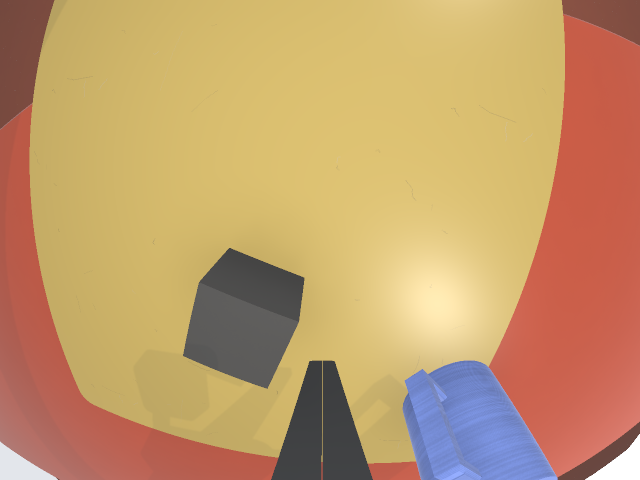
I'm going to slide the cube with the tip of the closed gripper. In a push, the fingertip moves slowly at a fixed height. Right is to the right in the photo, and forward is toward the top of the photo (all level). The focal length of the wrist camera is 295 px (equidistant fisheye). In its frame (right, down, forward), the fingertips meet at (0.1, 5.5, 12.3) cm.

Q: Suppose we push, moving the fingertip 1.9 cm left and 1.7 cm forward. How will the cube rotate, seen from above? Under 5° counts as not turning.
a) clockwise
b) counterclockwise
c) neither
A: b

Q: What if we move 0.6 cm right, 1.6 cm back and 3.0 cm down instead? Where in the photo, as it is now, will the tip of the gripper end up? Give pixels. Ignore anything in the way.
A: (332, 349)

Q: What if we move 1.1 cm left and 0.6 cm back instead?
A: (297, 372)

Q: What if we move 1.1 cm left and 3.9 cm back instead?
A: (300, 417)
